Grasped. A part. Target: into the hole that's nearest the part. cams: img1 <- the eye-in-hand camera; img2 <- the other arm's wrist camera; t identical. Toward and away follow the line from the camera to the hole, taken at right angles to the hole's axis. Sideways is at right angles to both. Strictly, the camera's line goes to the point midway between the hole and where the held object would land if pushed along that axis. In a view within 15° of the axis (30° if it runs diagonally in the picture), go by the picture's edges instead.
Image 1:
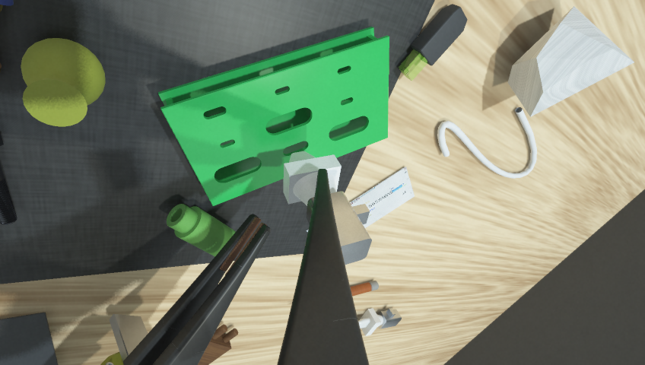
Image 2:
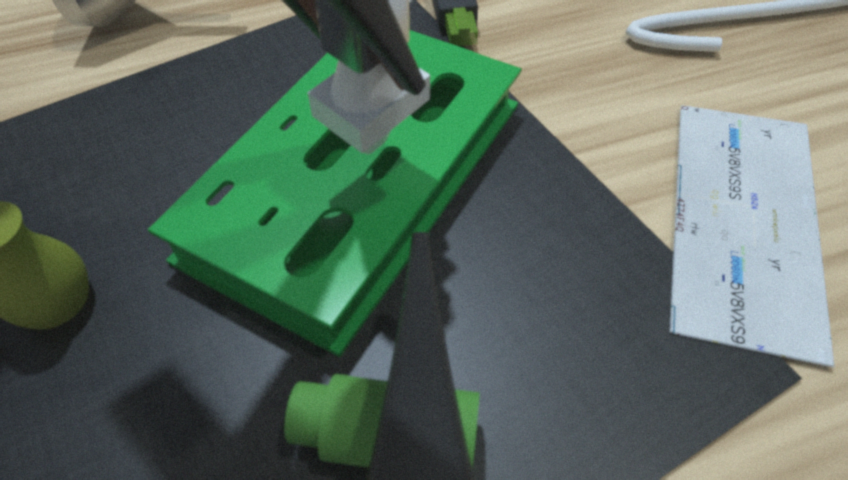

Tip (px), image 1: [298, 154]
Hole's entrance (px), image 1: [295, 148]
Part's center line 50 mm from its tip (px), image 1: [330, 216]
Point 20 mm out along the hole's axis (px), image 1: [307, 167]
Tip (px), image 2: [374, 144]
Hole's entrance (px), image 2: [383, 162]
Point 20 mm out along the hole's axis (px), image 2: [378, 118]
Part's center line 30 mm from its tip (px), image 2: [368, 76]
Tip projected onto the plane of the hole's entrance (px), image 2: [376, 163]
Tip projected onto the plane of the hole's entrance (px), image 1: [293, 146]
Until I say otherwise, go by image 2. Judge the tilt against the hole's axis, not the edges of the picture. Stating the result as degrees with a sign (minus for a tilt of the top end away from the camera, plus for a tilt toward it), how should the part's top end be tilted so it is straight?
-5°
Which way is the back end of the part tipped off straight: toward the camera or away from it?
The back end is tipped toward the camera.
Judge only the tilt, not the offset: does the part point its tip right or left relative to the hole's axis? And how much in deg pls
Left, 1 degree
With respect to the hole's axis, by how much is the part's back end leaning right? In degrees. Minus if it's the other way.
1
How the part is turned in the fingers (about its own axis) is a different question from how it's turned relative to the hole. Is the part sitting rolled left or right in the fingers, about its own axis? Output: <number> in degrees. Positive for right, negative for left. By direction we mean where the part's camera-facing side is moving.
0
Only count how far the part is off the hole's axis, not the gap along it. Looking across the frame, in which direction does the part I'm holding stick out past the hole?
To the left.
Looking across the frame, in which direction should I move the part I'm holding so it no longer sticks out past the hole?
To the right.
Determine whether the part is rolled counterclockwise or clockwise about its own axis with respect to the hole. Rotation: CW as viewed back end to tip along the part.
Clockwise
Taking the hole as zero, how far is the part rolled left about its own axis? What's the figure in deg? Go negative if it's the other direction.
12
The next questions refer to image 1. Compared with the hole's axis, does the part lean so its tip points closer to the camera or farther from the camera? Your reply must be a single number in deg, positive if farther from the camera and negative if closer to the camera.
-3
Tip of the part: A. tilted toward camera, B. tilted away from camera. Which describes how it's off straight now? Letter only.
A
